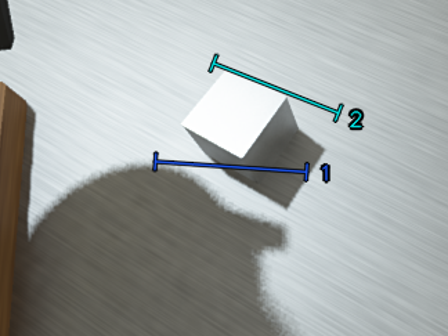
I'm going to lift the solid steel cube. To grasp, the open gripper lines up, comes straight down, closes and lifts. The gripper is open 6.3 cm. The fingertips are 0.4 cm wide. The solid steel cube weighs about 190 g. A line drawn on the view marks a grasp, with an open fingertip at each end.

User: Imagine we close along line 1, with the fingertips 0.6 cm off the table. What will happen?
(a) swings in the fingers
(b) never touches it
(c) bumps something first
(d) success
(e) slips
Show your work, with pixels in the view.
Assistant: Open fingertips: (155, 161) and (306, 171)
Way in: clear.
The fingers overlap it by 2.3 cm from their tips.
They meet a corner or a slope.
That's too steep for friction to hold.
Answer: e
